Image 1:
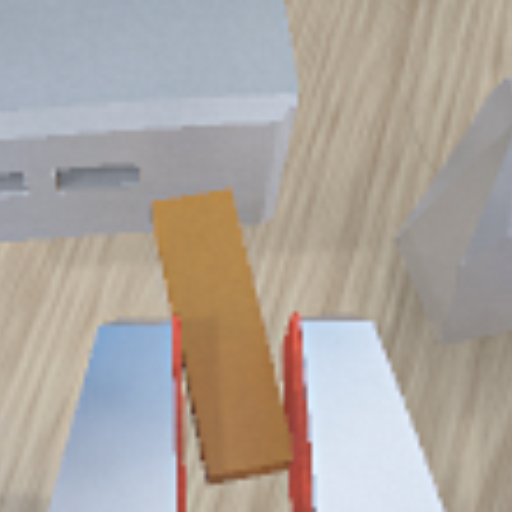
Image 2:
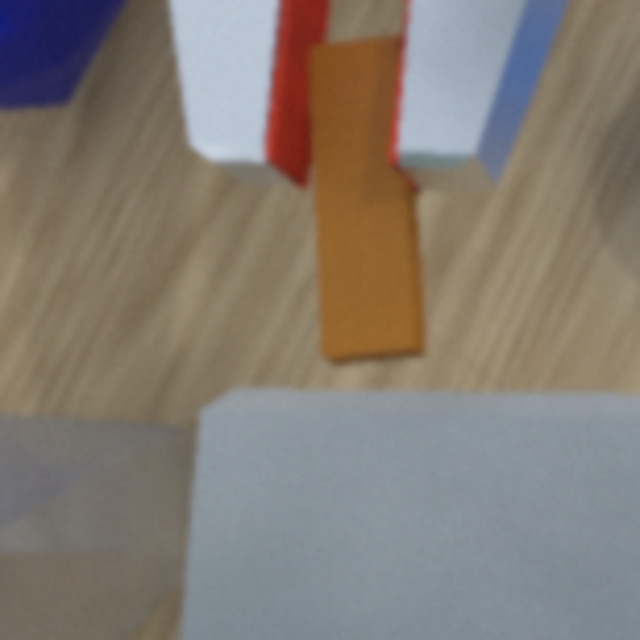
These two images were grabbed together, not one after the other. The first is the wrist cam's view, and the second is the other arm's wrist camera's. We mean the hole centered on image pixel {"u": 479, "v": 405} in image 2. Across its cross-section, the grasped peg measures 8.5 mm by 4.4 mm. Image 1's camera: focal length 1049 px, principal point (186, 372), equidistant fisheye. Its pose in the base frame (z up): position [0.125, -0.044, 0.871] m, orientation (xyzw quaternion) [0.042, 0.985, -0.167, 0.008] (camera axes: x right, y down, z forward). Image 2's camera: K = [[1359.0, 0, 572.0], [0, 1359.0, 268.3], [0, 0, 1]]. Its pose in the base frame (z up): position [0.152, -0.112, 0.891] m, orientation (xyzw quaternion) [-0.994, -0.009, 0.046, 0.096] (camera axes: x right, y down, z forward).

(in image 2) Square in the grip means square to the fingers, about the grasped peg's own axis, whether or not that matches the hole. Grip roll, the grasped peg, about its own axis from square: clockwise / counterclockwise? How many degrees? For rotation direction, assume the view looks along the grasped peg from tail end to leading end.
0.0 deg

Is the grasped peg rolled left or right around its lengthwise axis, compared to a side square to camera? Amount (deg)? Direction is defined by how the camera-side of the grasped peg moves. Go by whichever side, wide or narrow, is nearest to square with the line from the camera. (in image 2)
left, 15.3 deg

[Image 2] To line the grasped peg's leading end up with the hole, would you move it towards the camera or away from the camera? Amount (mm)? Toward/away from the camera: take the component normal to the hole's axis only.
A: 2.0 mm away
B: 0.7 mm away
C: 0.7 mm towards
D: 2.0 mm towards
D

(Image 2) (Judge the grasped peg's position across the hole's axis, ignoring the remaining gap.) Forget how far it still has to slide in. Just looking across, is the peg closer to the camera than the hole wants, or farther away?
farther away

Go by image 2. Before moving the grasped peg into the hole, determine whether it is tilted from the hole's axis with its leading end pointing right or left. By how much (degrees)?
right, 6.4 deg

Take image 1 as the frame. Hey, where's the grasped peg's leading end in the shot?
(191, 204)

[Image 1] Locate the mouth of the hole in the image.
(98, 178)

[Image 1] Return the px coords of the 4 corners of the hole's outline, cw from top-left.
(56, 170), (138, 164), (139, 185), (59, 191)

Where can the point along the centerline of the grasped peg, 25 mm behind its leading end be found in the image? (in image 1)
(241, 430)

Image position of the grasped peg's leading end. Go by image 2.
(374, 357)

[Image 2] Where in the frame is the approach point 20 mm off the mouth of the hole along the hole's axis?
(489, 185)

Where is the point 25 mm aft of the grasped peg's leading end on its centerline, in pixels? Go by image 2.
(360, 92)

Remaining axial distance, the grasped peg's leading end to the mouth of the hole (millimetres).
4.1 mm

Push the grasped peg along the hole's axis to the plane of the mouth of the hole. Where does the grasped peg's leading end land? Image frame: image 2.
(372, 403)

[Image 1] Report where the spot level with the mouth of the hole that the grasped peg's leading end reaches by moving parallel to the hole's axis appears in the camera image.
(187, 170)
